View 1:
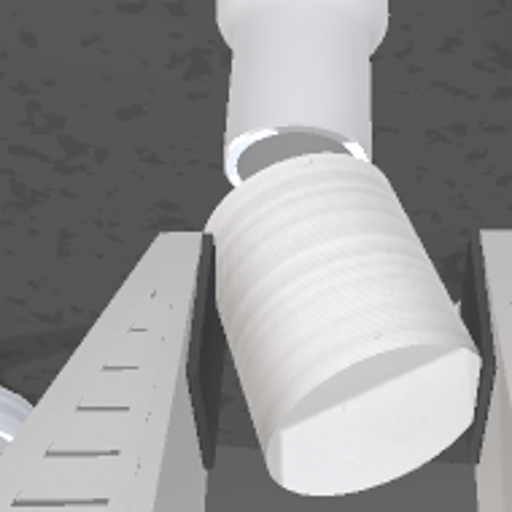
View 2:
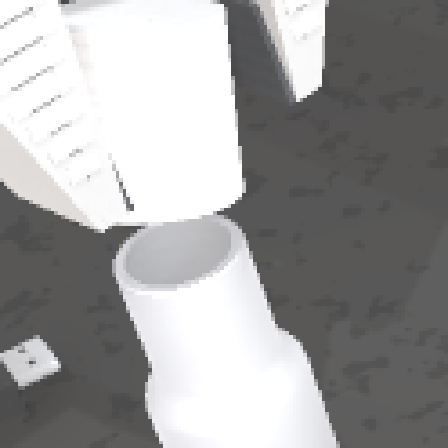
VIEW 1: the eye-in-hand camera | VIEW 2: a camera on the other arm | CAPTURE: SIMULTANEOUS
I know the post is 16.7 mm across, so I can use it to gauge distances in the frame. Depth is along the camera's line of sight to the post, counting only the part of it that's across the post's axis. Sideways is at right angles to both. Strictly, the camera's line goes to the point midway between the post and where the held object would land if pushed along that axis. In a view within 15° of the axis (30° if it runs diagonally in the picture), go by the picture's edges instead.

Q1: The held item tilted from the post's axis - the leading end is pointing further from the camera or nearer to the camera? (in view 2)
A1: nearer
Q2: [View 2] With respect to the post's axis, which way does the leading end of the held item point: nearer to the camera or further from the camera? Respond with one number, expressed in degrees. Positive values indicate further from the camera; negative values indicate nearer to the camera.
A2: -18
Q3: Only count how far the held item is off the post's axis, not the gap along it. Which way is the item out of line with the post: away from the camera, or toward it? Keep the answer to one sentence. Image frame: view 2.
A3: It is out of line away from the camera.
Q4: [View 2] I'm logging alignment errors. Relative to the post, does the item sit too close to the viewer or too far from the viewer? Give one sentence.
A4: It sits too far from the viewer.
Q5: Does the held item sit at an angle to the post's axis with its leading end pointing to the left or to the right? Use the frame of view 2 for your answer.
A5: left
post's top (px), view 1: (297,169)
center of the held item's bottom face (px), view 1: (299,226)
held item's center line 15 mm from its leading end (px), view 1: (345,337)
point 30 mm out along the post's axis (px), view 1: (288,434)
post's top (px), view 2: (178,251)
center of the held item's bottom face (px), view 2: (157,198)
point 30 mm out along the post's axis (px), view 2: (108,65)
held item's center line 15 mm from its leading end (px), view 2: (144,85)
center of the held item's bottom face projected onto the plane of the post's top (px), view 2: (175,247)
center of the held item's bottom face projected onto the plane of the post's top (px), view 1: (301,163)
